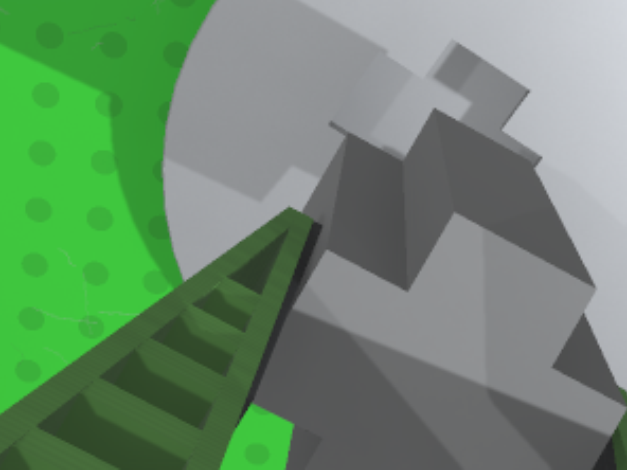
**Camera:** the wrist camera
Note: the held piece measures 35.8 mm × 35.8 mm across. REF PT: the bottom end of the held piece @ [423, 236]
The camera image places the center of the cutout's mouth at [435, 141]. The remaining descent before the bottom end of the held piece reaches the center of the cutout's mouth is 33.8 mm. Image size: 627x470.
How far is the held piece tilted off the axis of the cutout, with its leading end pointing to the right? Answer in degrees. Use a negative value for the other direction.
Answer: -4.9
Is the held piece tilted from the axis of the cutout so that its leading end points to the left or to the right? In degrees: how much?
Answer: Left, 4.9°
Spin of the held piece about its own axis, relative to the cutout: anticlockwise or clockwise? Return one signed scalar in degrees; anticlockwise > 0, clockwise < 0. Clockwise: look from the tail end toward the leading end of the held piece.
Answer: 3.9
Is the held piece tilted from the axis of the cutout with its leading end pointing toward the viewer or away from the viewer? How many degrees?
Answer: Away, 10.1°
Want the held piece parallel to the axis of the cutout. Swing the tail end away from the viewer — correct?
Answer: Yes
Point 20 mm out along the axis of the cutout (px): [427, 189]
